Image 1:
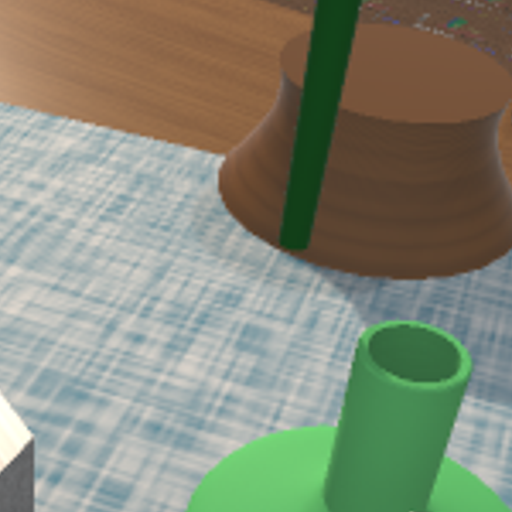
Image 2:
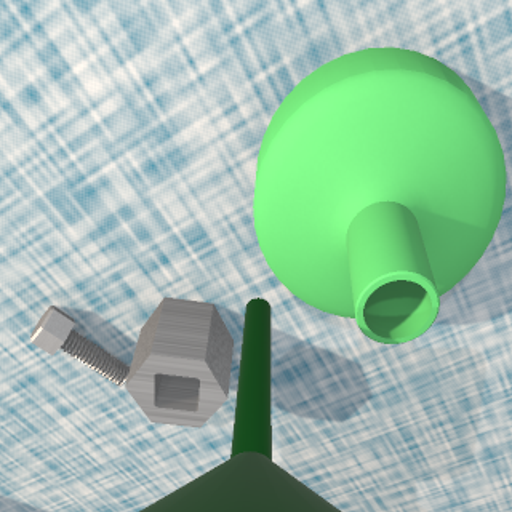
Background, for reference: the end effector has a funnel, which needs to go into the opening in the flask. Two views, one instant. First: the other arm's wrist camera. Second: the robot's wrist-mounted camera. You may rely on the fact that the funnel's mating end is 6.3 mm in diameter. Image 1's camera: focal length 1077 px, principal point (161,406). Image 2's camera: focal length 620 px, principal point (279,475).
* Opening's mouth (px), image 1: (414,353)
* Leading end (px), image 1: (293,242)
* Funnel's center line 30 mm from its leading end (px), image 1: (327,61)
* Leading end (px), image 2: (258,309)
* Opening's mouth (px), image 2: (397,310)
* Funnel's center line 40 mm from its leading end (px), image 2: (251,455)
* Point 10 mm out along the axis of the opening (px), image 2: (403,340)
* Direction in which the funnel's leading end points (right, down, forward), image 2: [0.00, -0.74, 0.68]
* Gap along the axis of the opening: 3.5 mm
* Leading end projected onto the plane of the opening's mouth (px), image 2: (259,299)
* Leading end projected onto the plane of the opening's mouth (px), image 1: (290,260)
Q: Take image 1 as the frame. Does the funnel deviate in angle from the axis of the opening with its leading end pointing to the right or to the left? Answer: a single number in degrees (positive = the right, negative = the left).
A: -1
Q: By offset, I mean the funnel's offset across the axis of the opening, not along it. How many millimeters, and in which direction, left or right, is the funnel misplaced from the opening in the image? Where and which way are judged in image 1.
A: 21.5 mm, left
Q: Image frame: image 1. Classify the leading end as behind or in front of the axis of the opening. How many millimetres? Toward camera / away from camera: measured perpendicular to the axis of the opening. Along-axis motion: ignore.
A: Behind, 18.0 mm
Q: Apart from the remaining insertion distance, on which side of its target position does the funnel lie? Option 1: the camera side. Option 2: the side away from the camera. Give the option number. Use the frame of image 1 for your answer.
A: 2
